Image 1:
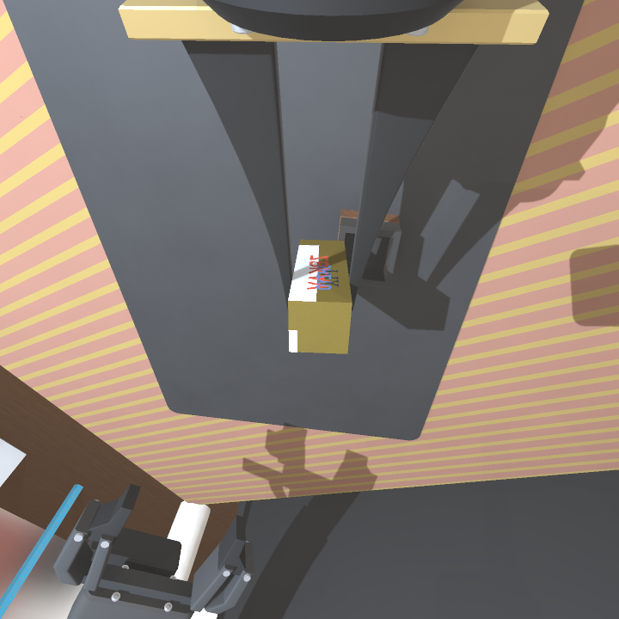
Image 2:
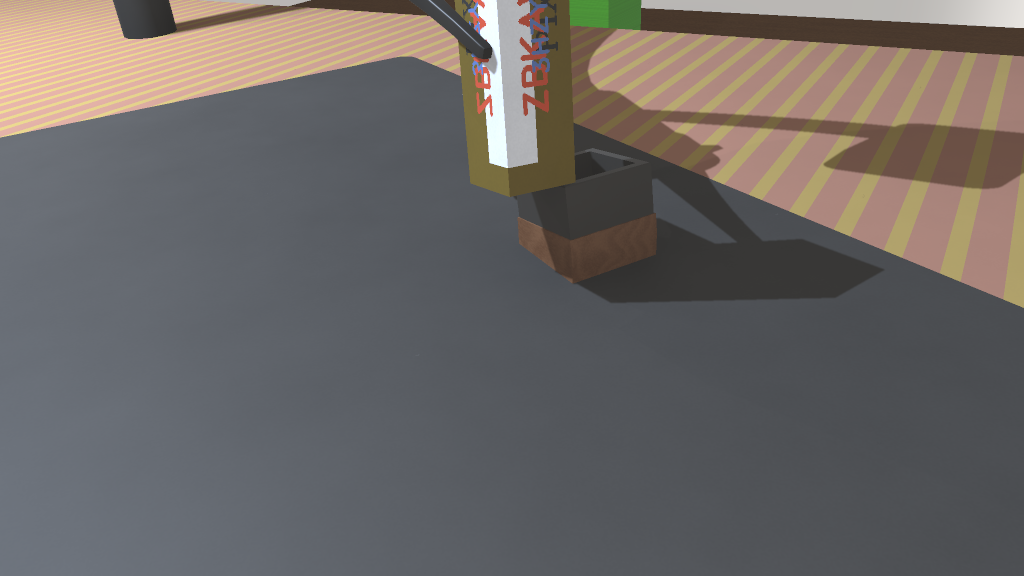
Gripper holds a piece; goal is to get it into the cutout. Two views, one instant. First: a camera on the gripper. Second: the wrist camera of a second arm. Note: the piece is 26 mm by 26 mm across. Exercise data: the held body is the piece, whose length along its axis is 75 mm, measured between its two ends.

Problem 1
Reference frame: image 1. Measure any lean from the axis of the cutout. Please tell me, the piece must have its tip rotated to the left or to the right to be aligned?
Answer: To the right.

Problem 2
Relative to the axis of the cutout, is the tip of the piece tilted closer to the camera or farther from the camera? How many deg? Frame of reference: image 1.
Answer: 0°

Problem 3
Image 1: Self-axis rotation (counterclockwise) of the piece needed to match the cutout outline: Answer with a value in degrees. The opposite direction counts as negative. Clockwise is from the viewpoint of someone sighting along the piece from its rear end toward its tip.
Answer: -3

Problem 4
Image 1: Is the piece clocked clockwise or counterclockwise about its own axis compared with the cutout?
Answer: Counterclockwise

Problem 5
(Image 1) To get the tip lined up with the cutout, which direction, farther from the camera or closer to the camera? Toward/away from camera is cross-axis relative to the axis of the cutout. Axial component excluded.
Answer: Closer

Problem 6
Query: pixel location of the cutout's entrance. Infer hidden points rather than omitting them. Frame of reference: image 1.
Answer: (366, 258)

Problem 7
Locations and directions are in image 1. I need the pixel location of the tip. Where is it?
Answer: (321, 260)

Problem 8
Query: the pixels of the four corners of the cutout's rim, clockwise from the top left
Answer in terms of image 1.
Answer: (345, 232), (394, 237), (385, 281), (339, 276)

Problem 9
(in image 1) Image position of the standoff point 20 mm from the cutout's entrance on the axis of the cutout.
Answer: (366, 271)

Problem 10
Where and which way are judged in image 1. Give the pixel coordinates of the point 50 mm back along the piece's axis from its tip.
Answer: (320, 300)

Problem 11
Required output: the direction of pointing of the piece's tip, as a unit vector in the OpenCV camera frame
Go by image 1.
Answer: [0.04, -0.51, 0.86]

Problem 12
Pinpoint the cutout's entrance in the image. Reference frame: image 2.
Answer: (580, 165)

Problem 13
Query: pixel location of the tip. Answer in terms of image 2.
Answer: (522, 182)

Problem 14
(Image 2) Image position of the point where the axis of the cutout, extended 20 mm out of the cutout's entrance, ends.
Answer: (574, 110)

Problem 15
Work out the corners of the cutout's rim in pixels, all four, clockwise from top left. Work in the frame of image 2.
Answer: (526, 168), (590, 151), (635, 163), (568, 182)

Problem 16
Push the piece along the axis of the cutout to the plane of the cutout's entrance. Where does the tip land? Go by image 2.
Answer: (522, 186)

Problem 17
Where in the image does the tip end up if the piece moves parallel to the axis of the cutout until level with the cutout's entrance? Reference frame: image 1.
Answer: (321, 259)
